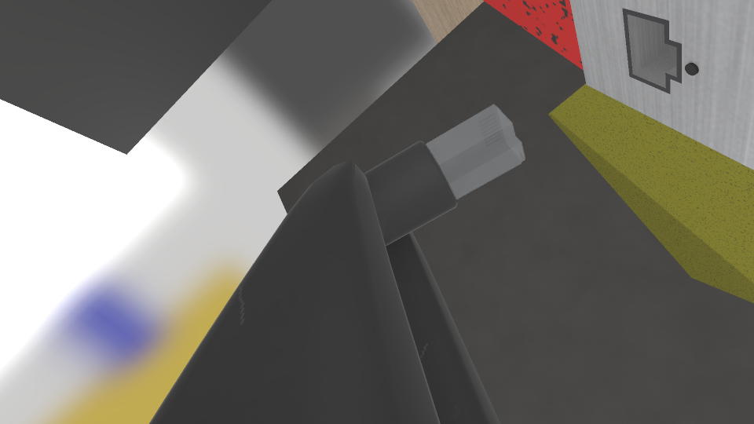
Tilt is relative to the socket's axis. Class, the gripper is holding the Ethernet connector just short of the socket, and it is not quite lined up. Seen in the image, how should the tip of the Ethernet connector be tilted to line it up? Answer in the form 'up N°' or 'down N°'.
up 5°
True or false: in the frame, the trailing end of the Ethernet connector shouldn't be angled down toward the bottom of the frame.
False
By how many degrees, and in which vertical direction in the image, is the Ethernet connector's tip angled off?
5° down
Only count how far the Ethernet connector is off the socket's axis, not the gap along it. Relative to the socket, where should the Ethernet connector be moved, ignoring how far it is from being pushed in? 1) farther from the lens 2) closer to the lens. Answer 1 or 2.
2
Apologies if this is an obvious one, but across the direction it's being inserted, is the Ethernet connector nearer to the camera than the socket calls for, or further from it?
further
